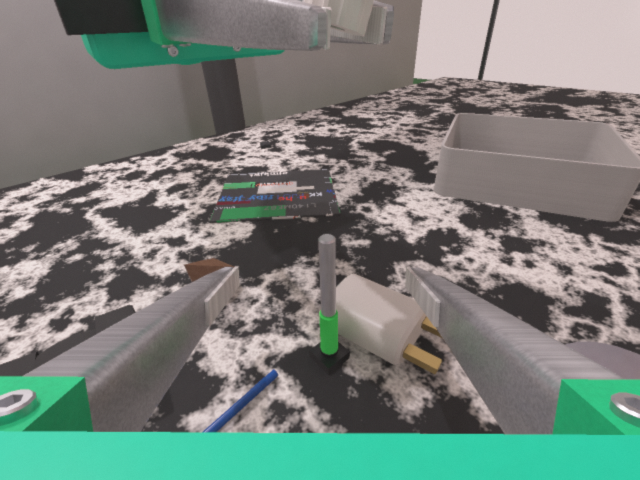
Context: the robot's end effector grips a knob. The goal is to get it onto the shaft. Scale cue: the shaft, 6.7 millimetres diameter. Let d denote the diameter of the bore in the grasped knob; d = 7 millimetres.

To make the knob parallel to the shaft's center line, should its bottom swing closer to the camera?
No

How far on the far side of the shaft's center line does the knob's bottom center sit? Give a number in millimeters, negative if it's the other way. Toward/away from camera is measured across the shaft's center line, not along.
3

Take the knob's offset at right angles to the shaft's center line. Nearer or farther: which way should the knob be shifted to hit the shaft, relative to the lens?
Nearer

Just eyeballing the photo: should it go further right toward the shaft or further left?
It should go further left.

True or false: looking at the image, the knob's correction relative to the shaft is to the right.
False

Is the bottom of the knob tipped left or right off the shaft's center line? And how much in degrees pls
Left, 16°

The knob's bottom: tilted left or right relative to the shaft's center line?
Left
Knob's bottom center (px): (333, 26)
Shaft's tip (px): (326, 237)
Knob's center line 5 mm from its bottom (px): (338, 5)
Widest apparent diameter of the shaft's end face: 14 px
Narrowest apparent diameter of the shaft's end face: 8 px
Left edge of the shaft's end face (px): (320, 237)
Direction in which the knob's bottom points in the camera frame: [-0.25, 0.85, 0.47]
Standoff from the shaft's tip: 69 mm
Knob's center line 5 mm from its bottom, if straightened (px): (333, 5)
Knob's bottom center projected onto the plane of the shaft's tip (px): (334, 233)
